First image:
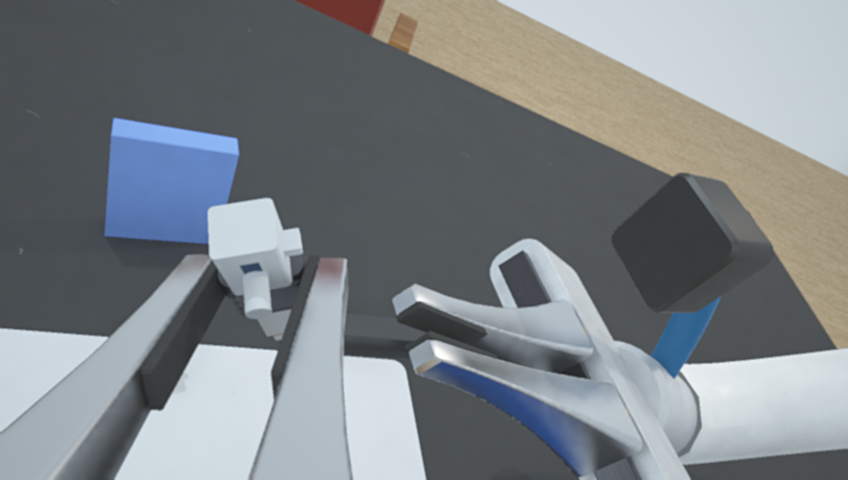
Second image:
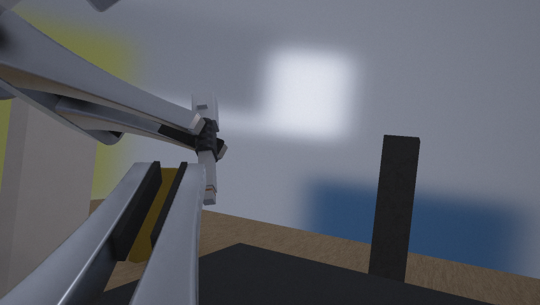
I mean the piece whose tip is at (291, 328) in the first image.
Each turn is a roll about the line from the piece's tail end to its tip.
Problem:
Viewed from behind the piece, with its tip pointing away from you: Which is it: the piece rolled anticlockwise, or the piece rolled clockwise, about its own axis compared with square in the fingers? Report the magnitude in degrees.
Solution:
13 deg anticlockwise
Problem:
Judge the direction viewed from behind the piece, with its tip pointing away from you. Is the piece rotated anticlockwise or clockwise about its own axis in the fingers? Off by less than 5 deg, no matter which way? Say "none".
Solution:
anticlockwise
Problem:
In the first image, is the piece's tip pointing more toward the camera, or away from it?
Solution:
away
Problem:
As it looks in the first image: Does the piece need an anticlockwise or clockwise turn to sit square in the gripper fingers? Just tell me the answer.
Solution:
clockwise
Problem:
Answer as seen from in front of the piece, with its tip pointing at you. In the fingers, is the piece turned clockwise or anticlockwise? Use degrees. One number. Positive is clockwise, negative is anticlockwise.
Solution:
13
